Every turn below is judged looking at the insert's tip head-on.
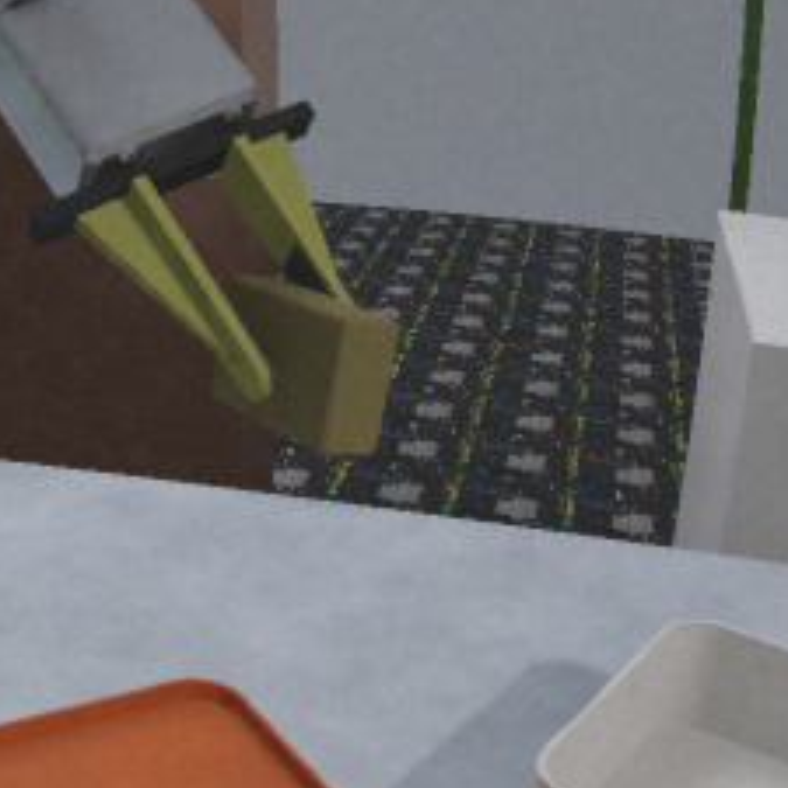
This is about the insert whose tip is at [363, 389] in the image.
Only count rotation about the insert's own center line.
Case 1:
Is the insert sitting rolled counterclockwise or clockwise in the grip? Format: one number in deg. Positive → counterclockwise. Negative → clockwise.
-26
